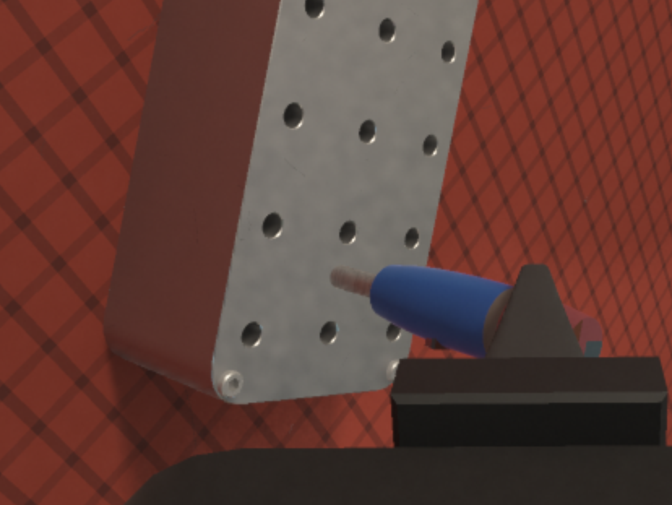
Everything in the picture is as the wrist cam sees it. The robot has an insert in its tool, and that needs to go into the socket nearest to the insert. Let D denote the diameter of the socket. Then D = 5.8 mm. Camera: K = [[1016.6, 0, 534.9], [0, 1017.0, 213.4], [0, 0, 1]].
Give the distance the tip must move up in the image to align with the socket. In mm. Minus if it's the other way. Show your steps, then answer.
Tip at x=338, y=276, socket at x=272, y=225
Gap along the axis ≈ 23.0 mm
Pushed straight in, it lands at x=266, y=254
Its miss has a component of 29.6 px down in the image
Scale that way ≈ 4.4 px/mm
Offset = 29.6 / 4.4 = 6.7 mm
Answer: 6.7
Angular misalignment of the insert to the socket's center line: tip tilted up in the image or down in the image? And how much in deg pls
0 degrees
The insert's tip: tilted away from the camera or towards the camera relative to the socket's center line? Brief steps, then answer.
If it were straight, the insert would be seen about 48° from end-on
It's seen about 42° from end-on
Its back end leans 48 - 42 = 6° towards the camera, so its tip points away from the camera
Answer: away
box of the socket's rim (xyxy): [263, 213, 282, 238]
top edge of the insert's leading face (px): x=342, y=265
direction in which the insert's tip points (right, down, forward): [-0.77, -0.15, 0.62]
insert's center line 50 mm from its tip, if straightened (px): x=527, y=332
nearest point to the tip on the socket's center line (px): x=345, y=245
